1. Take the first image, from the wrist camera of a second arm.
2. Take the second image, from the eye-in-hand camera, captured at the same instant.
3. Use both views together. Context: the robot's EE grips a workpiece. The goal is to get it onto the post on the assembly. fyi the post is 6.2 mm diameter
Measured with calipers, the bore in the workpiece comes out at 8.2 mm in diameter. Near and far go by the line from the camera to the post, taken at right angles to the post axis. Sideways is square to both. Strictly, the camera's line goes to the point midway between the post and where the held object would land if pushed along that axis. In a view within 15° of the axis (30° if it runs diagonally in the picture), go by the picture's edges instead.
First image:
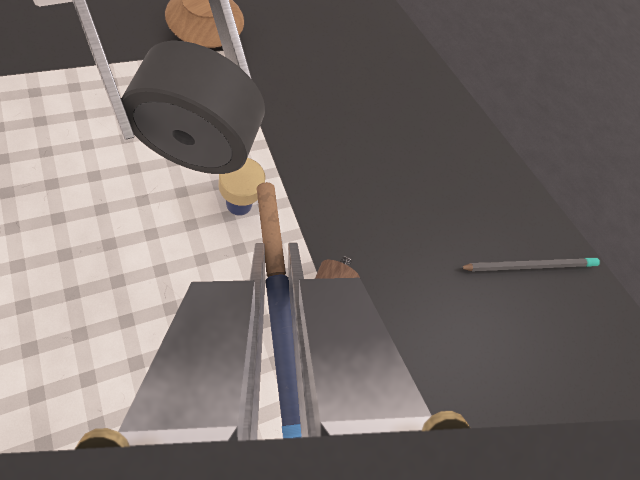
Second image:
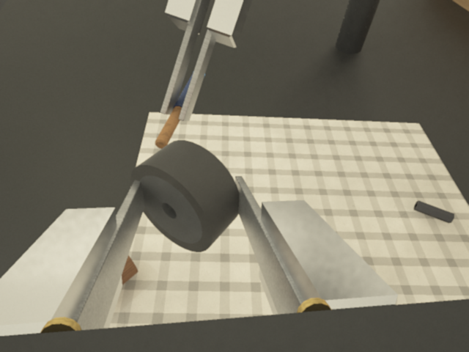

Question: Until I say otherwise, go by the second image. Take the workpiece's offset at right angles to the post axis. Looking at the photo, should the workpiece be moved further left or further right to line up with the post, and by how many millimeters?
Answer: Further left, 25 mm
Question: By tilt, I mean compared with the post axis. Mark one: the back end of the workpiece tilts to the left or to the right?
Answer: left
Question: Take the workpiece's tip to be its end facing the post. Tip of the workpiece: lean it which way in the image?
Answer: Left
